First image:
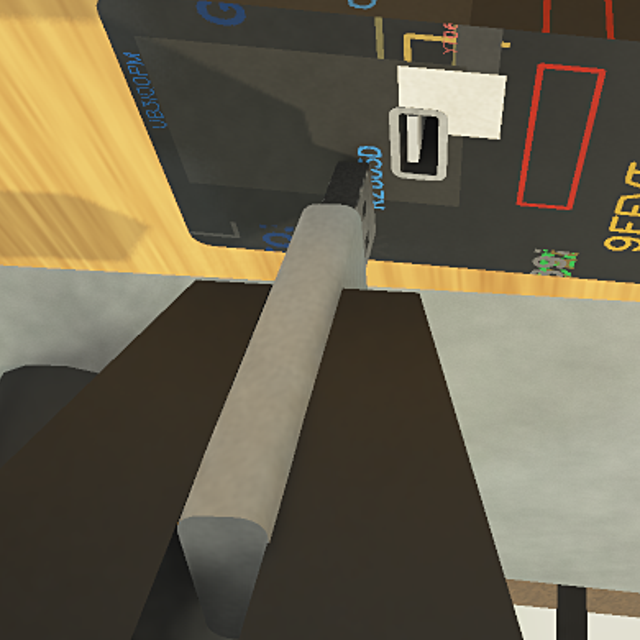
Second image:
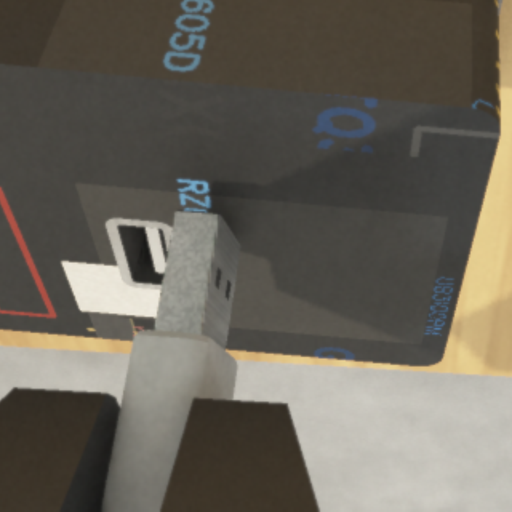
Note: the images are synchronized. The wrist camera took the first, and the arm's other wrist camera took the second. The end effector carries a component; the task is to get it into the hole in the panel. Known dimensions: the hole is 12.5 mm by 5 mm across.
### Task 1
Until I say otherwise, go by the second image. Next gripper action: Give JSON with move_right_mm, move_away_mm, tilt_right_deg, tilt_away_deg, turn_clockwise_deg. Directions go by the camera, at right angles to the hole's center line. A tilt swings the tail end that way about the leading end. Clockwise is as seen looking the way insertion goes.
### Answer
{"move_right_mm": -5.7, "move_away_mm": 11.8, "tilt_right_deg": -4, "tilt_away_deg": -17, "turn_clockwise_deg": 4}
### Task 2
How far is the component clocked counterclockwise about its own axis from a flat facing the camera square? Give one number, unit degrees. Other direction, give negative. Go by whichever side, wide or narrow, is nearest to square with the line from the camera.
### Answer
+14
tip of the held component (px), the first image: (357, 197)
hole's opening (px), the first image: (418, 145)
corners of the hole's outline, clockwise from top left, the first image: (398, 112), (438, 116), (437, 175), (400, 172)
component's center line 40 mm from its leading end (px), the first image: (267, 480)
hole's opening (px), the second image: (147, 256)
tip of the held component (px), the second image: (210, 227)
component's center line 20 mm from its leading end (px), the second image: (176, 432)
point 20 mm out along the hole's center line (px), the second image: (99, 432)
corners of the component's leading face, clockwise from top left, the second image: (174, 208), (220, 212), (241, 244), (200, 241)
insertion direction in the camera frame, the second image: [0.06, -0.76, 0.65]
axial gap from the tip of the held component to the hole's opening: 1.9 mm
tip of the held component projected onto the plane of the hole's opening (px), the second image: (213, 212)
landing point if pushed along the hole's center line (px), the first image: (359, 185)
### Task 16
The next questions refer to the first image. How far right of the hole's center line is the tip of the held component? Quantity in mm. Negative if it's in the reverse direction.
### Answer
-6.6
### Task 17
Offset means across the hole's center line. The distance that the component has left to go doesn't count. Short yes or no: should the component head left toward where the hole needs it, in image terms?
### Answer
No
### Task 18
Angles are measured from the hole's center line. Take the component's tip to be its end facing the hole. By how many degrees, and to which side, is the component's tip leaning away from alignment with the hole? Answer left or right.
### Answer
2 degrees, right
